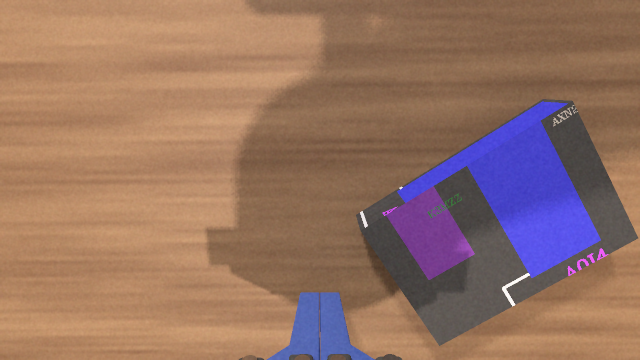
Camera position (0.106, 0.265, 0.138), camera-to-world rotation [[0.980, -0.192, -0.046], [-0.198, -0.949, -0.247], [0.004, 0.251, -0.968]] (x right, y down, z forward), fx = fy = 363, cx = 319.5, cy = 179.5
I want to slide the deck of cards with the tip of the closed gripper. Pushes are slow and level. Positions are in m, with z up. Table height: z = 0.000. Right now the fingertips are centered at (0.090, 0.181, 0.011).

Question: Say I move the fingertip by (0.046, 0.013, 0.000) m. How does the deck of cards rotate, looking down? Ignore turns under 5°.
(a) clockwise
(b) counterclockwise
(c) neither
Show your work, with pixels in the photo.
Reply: The push goes from (319, 306) to (430, 256).
In the photo, it goes mostly right.
The center of mass is at (489, 225). Projected to the push's height, it's at (492, 228).
The push's line passes through the center of mass.
Pushing right, through the center of mass, slides it with almost no turn.
Answer: c

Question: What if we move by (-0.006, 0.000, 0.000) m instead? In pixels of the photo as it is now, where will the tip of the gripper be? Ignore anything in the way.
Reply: (304, 309)
